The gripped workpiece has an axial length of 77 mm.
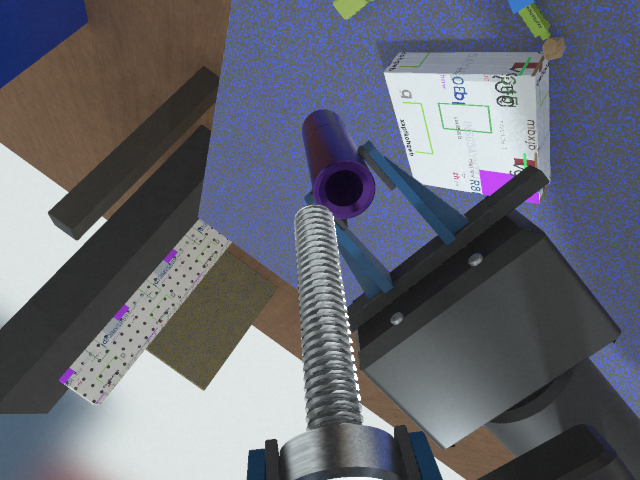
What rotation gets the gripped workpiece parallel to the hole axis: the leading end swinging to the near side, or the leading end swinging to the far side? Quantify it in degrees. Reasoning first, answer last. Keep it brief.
Leading end at (313, 218)
50 mm back along its center line: (329, 366)
If it were straight, that would be at (330, 315)
The difference has a component of 57.0 px to the far side
At about 3.78 px/mm, that's 57.0 / 3.78 = 15.1 mm
Its rear end leans asin(15.1 / 50) = 18° that way, so its leading end points to the near side
Final answer: Far side, 18 deg

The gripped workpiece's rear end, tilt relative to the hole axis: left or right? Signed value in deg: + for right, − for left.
-4

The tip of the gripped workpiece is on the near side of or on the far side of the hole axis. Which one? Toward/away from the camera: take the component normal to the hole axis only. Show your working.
Leading end at (313, 218), hole at (344, 190)
Gap along the axis ≈ 13.2 mm
Pushed straight in, it lands at (310, 201)
Its miss has a component of 1.8 px to the far side
Scale that way ≈ 2.93 px/mm
Offset = 1.8 / 2.93 = 0.6 mm
Final answer: Far side
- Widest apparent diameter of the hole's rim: 39 px
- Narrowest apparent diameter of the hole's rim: 36 px
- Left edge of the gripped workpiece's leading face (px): (294, 222)
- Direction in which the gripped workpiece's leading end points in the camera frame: [-0.08, -0.69, 0.72]
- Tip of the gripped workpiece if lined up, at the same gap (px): (350, 206)
